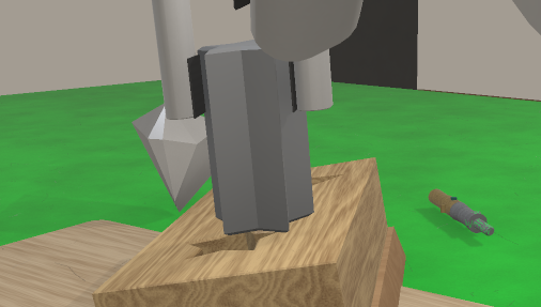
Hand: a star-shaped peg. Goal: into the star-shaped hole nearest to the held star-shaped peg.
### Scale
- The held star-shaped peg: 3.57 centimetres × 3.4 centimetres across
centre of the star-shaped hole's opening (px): (231, 240)
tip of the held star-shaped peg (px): (262, 222)
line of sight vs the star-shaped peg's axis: 74°
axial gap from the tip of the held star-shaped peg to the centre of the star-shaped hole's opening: 2.8 mm
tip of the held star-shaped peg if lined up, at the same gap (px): (229, 232)
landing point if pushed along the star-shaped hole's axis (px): (264, 230)
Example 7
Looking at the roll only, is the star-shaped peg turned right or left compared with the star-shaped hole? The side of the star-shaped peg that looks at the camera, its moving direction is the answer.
right
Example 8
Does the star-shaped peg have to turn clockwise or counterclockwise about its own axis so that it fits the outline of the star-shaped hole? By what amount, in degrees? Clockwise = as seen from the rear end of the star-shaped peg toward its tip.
4° clockwise
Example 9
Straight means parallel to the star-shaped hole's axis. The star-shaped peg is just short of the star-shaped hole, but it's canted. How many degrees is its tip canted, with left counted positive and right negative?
+6°
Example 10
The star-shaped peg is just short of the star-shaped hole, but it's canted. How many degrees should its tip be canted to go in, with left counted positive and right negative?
-6°
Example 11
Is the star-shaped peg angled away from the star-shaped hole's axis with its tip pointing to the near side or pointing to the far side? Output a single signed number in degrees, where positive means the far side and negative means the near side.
4
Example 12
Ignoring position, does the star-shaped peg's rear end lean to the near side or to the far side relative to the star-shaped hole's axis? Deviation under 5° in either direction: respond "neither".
neither
